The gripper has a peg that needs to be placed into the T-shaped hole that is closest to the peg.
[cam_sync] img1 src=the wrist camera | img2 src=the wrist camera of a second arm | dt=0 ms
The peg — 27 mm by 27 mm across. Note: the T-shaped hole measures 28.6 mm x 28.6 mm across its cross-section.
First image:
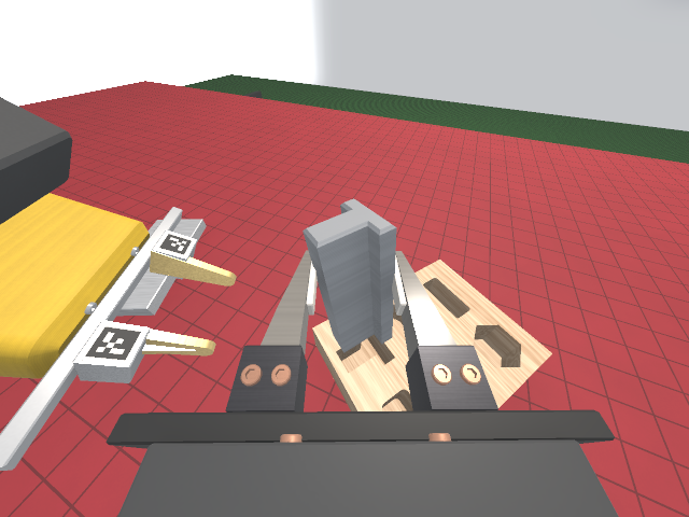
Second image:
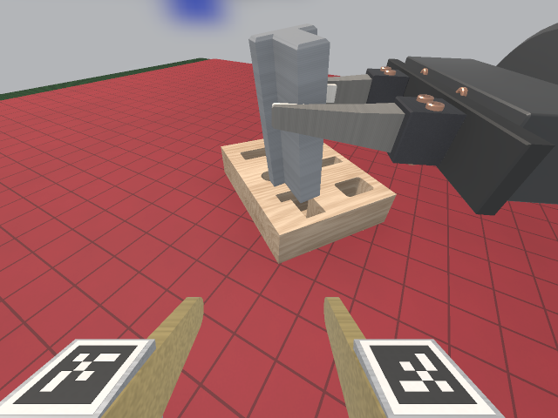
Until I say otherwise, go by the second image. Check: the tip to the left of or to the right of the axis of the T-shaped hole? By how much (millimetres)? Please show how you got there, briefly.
Tip at [298, 186], T-shaped hole at [304, 201]
Gap along the axis ≈ 13.2 mm
Pushed straight in, it lands at [297, 203]
Its miss has a component of 7.0 px to the left
Scale that way ≈ 1.54 px/mm
Offset = 7.0 / 1.54 = 4.5 mm
=> 4.5 mm left
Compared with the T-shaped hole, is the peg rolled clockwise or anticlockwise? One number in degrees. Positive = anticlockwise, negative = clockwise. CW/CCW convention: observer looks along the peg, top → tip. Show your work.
Across its tip, its midline runs from [280, 194] to [316, 180]
Matched to the T-shaped hole, that would run from [280, 194] to [316, 179]
So it's rolled about 1° clockwise
=> -1
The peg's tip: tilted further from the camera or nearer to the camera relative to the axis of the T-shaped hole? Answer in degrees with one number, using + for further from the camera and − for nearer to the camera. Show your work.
If it were straight, the peg would be seen about 55° from end-on
It's seen about 47° from end-on
Its top leans 55 - 47 = 8° nearer to the camera, so its tip points further from the camera
=> 8
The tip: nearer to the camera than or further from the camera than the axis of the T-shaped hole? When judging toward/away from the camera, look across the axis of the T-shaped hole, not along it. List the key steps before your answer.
The second image: tip at [298, 186], T-shaped hole at [304, 201]
The first image: tip at [358, 332], T-shaped hole at [361, 349]
Let g be the gap along the axis, d the offset away from the second image's camera, and s the offset to the right in the second image
s ≈ -4.6 mm
In the second image it looks 8.5 mm out along the axis: 0.78 g + 0.63 d + 0.01 s = 8.5
In the first image it looks -3.6 mm across the axis (right is positive): 0.98 d + 0.19 s = -3.6
Solving: g = 13.2 mm, d = -2.8 mm
=> nearer
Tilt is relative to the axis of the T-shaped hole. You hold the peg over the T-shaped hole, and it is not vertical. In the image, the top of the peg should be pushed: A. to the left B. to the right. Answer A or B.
B
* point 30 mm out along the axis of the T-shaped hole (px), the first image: [366, 327]
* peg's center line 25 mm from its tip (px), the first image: [355, 306]
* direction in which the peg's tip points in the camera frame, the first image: [0.12, 0.74, 0.66]
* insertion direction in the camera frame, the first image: [-0.02, 0.67, 0.74]
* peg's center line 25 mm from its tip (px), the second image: [298, 152]
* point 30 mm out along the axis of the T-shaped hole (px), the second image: [309, 160]
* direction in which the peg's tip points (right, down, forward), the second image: [0.08, 0.66, 0.74]
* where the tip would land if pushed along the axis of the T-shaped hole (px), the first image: [357, 341]
